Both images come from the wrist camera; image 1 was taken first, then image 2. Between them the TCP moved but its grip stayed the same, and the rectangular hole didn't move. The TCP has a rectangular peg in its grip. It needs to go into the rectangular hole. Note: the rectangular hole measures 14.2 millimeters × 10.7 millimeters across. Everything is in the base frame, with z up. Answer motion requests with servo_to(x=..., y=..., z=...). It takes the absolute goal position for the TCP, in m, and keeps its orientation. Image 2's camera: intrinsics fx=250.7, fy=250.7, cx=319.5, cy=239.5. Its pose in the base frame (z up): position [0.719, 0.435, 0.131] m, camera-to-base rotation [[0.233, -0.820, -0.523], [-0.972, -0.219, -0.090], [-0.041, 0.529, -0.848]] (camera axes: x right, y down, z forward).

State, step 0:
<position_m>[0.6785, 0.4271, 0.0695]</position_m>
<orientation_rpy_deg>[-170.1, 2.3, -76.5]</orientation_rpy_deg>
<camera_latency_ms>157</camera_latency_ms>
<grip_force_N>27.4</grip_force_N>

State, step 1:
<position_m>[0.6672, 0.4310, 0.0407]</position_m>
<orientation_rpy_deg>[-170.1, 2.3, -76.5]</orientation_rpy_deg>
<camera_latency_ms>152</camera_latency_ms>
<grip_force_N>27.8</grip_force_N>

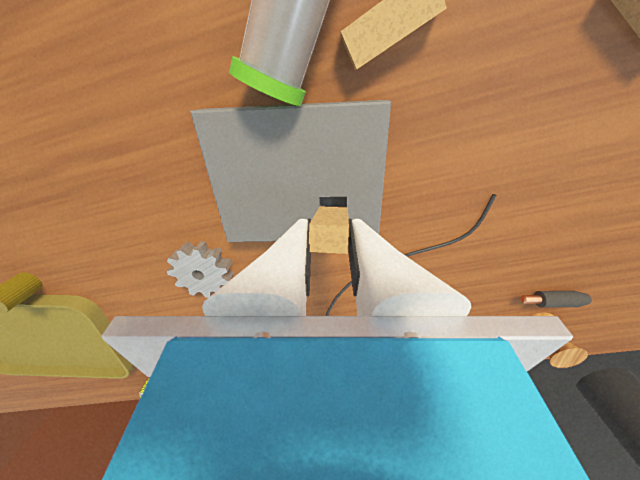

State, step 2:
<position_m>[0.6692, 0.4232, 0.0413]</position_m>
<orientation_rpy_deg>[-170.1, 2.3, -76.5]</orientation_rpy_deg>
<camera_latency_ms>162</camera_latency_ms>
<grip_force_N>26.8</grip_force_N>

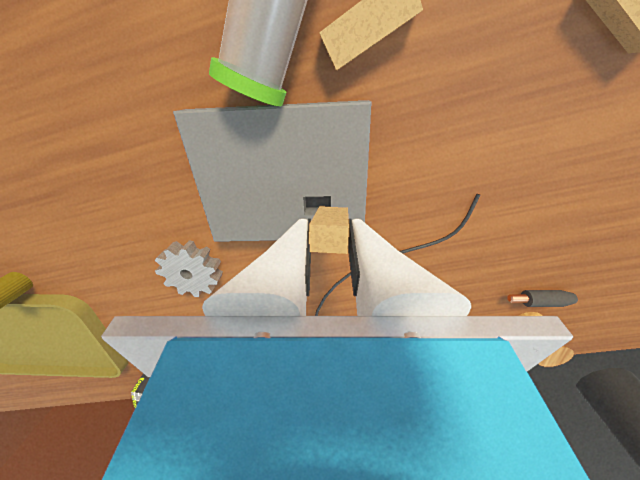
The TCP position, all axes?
[0.6692, 0.4232, 0.0413]
